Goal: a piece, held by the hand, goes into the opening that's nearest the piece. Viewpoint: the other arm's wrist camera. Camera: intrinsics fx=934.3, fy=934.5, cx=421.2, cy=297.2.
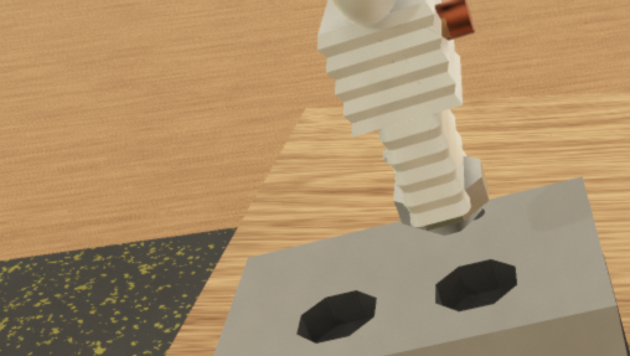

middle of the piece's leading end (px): (452, 223)
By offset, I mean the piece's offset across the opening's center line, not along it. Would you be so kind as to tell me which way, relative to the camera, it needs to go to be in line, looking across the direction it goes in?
Away from the camera
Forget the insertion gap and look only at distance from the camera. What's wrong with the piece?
Too close to the camera.
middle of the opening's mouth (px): (475, 284)
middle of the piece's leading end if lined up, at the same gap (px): (453, 212)
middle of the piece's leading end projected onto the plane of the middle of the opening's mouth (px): (474, 295)
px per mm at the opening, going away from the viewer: 1.7
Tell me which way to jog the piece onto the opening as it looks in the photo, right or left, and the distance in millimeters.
Right, 1 millimeter
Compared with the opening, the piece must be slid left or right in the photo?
Right
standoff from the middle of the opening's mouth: 26 mm
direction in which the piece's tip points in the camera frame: [0.30, 0.78, 0.55]
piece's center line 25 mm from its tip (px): (426, 147)
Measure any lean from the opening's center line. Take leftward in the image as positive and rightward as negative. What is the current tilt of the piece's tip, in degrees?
-2°
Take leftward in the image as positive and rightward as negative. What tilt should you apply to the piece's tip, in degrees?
2°
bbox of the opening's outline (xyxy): [435, 260, 517, 310]
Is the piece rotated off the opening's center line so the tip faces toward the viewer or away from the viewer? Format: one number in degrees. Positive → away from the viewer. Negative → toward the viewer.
2
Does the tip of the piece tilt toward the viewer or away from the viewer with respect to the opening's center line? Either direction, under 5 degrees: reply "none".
none
